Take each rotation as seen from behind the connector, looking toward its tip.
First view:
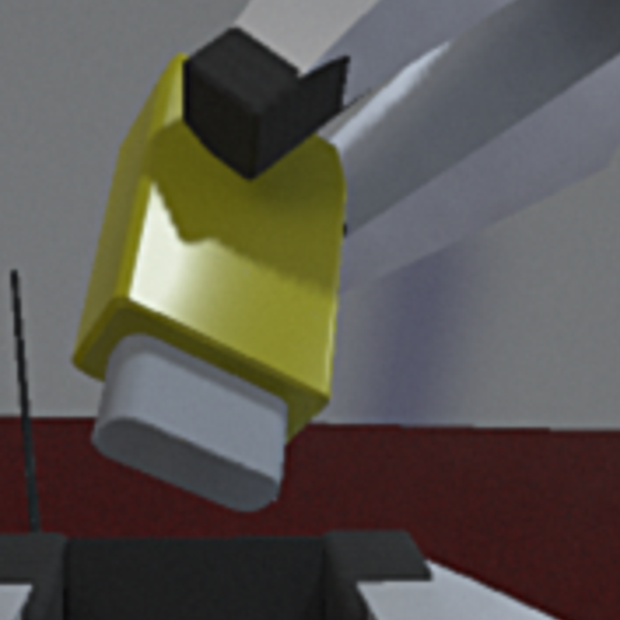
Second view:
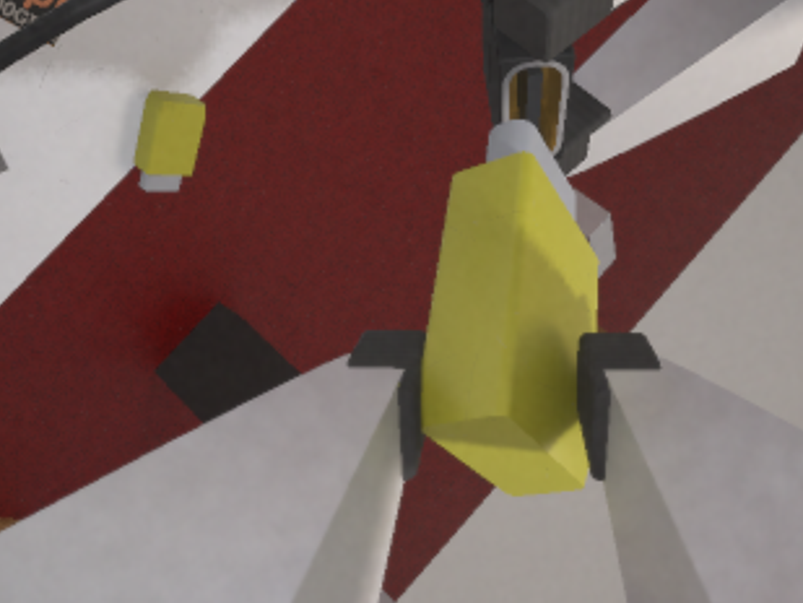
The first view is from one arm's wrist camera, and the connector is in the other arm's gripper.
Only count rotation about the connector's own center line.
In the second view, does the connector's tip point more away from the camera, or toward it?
Away

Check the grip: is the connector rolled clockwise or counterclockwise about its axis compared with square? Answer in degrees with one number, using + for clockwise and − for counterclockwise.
-28
